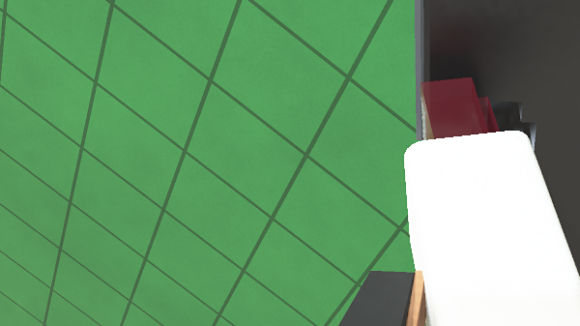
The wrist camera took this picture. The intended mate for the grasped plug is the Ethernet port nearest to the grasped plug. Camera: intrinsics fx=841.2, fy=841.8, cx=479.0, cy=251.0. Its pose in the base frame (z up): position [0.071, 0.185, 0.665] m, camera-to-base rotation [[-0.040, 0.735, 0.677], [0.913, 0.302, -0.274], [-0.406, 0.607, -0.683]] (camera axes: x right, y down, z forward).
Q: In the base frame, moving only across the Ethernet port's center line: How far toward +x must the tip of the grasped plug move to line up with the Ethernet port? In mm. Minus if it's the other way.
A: 5.8

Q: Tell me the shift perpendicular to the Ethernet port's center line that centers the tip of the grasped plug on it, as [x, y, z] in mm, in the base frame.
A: [5.8, 6.2, -3.2]

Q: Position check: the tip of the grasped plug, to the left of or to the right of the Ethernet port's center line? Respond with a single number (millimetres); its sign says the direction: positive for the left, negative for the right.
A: 6.4

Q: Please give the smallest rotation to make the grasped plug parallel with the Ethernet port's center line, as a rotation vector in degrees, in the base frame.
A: [8, -3, 2]

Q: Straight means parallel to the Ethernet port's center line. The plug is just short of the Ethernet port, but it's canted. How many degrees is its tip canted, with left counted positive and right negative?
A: +8°

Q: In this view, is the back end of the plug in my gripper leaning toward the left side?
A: No

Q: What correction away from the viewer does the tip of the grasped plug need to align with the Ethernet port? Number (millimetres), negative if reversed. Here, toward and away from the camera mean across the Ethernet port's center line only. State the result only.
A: 6.5

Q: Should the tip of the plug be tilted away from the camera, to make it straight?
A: Yes

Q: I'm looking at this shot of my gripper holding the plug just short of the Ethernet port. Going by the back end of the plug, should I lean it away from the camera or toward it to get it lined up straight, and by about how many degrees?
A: Toward the camera, 4°

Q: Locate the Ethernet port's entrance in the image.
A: (495, 137)

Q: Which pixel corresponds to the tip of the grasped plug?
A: (446, 115)

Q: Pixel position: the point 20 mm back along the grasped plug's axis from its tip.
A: (474, 219)

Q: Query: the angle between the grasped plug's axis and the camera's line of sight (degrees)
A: 38

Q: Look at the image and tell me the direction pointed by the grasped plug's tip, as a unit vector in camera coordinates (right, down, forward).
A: [-0.19, -0.71, 0.68]

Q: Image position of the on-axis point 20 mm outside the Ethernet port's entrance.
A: (506, 232)

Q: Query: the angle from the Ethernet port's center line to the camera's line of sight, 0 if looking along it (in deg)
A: 35

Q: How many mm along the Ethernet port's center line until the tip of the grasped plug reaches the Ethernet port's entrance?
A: 3.2 mm

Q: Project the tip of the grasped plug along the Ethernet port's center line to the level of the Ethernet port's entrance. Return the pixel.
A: (446, 102)

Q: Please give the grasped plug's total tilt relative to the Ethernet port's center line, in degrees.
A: 9
